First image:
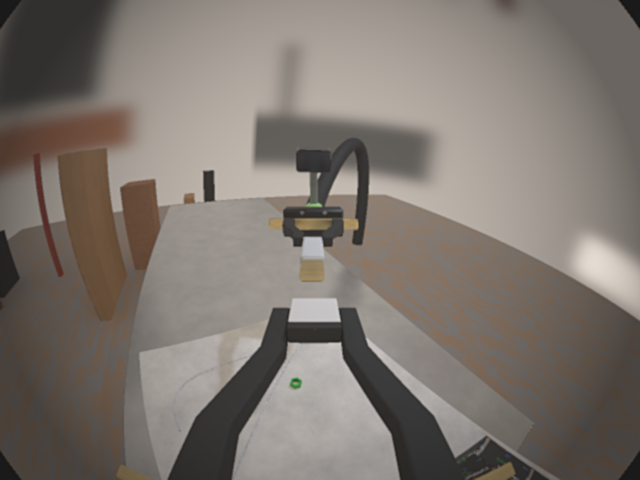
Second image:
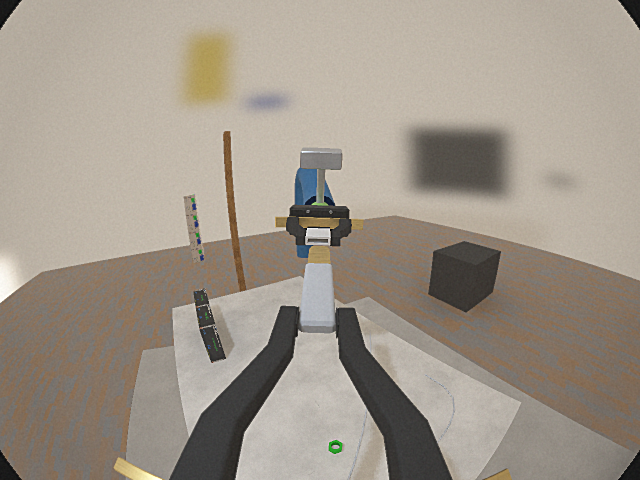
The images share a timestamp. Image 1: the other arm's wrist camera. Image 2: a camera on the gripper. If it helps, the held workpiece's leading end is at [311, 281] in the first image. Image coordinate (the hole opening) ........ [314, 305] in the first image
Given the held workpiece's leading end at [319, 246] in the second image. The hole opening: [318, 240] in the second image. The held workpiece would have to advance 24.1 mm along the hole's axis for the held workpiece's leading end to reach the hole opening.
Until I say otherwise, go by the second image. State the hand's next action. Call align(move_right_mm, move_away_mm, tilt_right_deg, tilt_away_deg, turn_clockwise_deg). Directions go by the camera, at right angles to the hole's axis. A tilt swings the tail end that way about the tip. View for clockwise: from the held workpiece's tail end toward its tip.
align(-1.6, 4.7, 0, 0, 0)
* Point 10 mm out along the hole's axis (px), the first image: [314, 297]
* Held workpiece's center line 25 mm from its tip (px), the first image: [312, 268]
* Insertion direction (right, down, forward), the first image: [0.02, 0.25, -0.97]
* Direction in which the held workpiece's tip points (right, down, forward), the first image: [0.02, 0.25, -0.97]
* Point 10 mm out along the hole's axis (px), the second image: [317, 244]
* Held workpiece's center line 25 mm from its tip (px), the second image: [319, 259]
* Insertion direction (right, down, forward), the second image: [0.01, -0.39, 0.92]
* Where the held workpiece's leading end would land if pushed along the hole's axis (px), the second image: [319, 236]
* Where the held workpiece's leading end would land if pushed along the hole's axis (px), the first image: [311, 298]
